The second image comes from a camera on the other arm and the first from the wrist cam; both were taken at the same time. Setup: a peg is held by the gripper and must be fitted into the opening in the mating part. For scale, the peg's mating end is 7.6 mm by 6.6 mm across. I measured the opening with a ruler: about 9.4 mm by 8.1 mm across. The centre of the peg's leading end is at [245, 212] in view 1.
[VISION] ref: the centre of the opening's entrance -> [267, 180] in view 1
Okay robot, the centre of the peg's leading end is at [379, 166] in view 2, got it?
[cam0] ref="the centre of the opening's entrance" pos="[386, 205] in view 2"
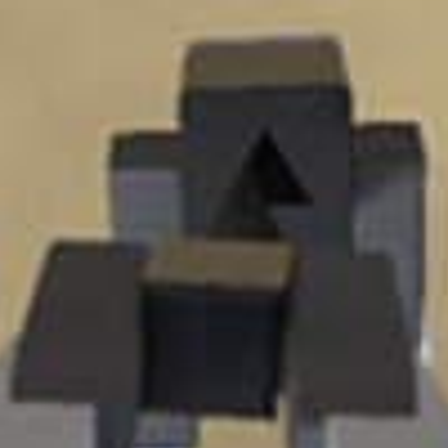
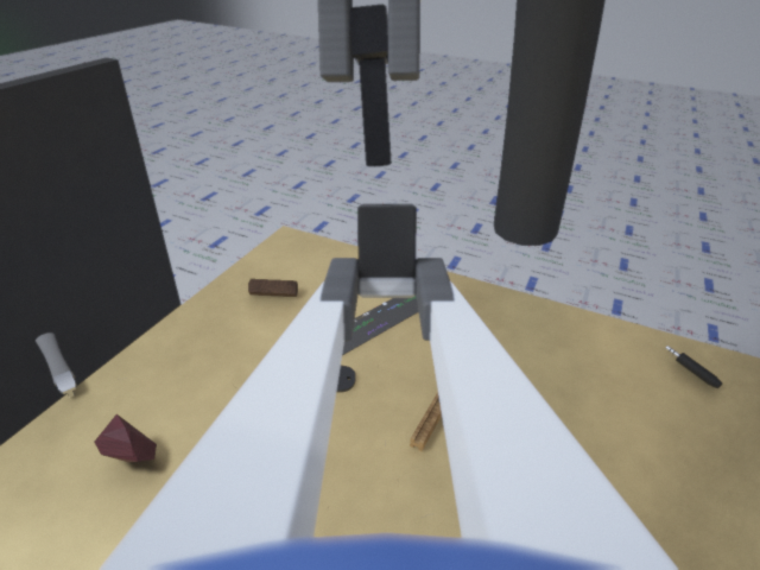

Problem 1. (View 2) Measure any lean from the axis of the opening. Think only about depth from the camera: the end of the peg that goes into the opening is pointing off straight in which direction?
Toward the camera
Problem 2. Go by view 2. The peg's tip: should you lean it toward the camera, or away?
away
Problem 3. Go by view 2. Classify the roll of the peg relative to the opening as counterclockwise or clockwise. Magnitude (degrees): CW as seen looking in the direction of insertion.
Clockwise, 4 deg
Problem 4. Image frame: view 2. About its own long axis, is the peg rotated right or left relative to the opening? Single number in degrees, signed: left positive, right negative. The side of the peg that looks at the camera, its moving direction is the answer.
4
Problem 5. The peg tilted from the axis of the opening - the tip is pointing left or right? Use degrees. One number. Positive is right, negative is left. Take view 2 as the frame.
4
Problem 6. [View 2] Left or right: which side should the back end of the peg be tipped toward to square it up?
Right
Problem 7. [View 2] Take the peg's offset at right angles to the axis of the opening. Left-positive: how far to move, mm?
-2.2 mm
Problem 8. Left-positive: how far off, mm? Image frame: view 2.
2.2 mm
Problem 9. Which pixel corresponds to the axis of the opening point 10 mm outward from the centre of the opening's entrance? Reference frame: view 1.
[268, 207]
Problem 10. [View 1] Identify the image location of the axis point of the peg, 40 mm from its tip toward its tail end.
[212, 342]
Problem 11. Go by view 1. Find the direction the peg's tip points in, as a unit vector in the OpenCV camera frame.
[0.11, -0.33, 0.94]
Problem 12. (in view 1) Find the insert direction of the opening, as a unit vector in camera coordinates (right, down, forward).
[0.05, -0.36, 0.93]
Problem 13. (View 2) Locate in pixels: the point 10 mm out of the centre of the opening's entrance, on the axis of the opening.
[386, 170]
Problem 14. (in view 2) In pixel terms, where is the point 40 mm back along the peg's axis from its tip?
[370, 22]
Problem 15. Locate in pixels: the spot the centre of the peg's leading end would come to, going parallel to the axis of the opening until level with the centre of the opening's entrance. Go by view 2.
[379, 205]
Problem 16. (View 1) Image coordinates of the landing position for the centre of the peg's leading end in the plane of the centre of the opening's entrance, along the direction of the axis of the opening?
[244, 181]
